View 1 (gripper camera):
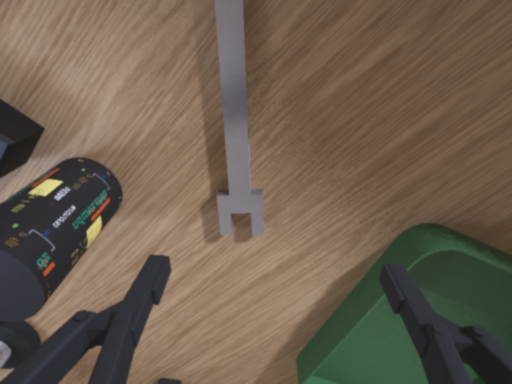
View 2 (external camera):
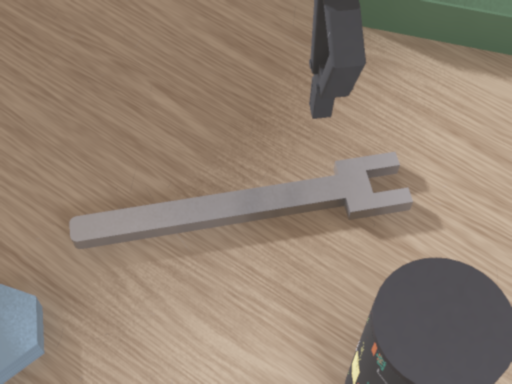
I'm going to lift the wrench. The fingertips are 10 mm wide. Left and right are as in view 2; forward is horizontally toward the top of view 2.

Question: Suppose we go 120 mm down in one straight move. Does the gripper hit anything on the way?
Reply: No
